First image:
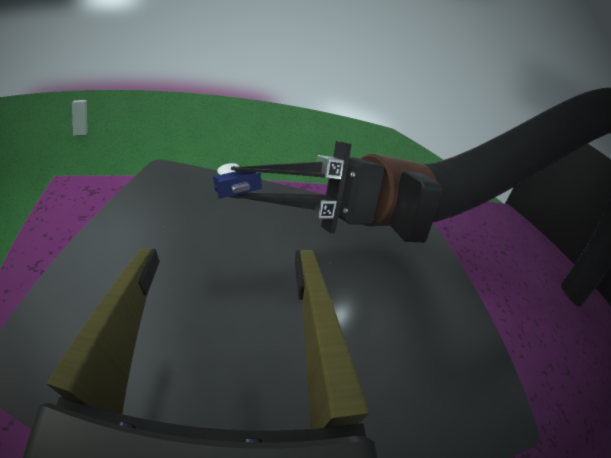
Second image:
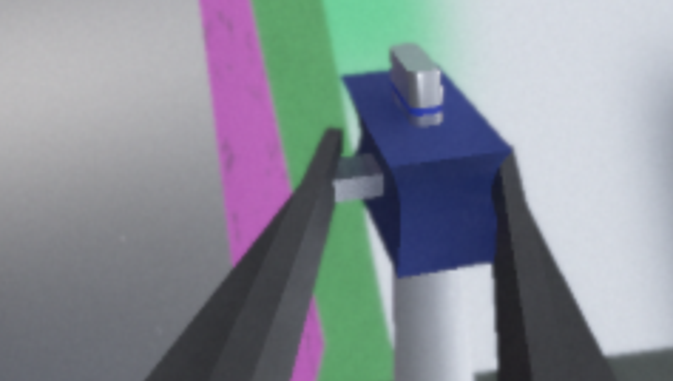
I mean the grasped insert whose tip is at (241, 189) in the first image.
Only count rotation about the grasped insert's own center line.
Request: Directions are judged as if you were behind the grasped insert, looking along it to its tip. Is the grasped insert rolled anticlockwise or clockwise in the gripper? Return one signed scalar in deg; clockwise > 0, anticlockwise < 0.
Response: +15

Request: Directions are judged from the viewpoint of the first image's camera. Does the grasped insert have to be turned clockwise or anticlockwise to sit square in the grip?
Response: Clockwise

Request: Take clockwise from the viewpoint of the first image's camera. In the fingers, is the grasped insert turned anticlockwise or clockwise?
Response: Anticlockwise

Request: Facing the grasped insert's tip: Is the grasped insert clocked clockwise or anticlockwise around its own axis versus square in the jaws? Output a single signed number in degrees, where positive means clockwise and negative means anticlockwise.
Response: -15
